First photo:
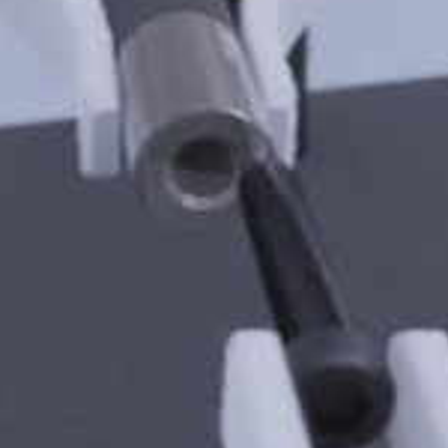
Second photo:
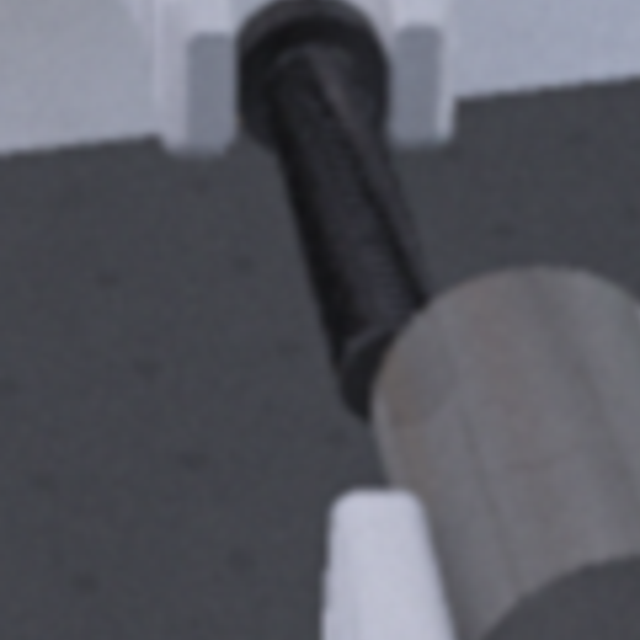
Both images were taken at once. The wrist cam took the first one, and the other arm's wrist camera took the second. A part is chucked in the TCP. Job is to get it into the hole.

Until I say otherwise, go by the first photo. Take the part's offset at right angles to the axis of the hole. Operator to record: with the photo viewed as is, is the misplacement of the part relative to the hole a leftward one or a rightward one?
Rightward

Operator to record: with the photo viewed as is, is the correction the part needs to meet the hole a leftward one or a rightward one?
Leftward

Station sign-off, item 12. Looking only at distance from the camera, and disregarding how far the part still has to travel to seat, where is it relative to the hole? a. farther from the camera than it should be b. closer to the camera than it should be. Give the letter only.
a

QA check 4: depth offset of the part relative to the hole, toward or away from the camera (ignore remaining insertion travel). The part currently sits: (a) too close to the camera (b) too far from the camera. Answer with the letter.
b

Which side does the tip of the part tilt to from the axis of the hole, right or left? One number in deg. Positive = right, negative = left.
0.0
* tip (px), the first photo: [266, 184]
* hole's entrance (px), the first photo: [205, 173]
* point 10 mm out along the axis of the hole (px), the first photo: [218, 223]
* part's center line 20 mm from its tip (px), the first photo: [301, 293]
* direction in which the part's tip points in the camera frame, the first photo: [0.00, -0.44, 0.90]
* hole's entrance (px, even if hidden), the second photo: [523, 396]
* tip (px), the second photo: [398, 378]
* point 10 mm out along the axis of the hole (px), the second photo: [486, 293]
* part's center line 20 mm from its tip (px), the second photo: [342, 189]
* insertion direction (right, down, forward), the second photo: [0.02, 0.46, -0.89]
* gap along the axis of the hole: 2.2 mm
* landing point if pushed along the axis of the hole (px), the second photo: [405, 402]
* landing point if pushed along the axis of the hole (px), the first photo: [263, 173]

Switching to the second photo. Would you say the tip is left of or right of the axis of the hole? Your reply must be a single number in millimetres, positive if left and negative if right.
5.3

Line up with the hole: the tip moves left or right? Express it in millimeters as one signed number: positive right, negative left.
5.3
